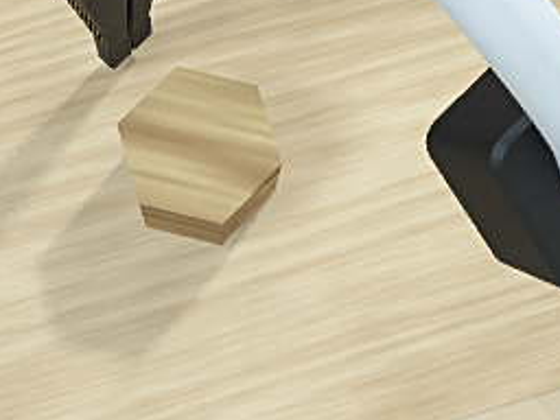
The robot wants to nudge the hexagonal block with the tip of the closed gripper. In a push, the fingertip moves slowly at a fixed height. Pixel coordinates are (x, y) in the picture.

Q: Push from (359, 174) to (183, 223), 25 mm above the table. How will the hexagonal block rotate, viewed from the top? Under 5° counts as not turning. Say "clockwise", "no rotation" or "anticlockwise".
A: clockwise
